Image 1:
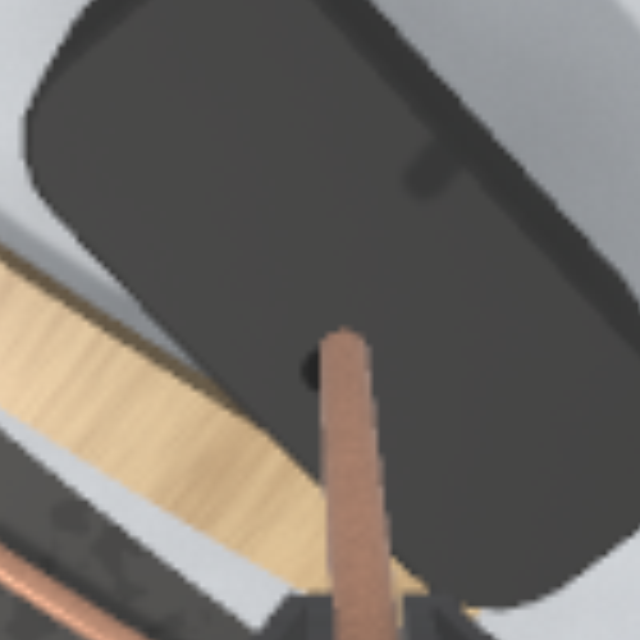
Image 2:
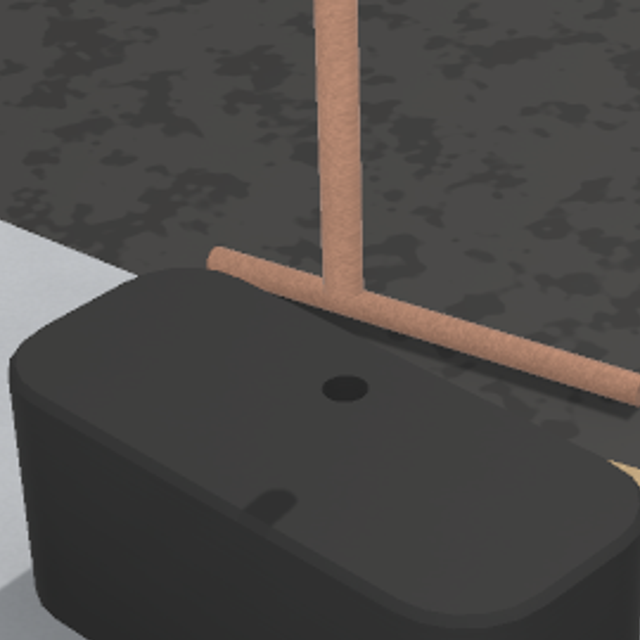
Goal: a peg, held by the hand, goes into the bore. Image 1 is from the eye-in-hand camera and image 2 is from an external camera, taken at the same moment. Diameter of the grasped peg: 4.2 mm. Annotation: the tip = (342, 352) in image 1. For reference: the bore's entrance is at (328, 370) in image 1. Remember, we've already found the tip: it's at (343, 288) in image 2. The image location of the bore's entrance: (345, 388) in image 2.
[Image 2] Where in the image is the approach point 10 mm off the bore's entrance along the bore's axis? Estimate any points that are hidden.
(343, 312)

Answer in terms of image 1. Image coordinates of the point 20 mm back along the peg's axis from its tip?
(350, 454)

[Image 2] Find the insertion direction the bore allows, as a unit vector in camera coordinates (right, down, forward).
[0.06, 0.77, 0.64]

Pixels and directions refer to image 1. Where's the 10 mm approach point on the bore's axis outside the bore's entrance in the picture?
(331, 413)

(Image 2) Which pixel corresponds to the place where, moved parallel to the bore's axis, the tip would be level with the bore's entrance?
(347, 442)

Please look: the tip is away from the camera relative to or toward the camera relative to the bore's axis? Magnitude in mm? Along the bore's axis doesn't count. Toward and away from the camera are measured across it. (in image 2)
10.4 mm toward

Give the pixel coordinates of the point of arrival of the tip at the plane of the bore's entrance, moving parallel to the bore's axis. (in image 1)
(336, 274)

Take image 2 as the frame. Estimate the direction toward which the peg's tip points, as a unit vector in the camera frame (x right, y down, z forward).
[0.06, 0.77, 0.64]

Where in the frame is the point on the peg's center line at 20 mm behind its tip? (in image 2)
(338, 115)

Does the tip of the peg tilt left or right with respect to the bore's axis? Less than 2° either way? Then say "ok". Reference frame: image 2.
ok
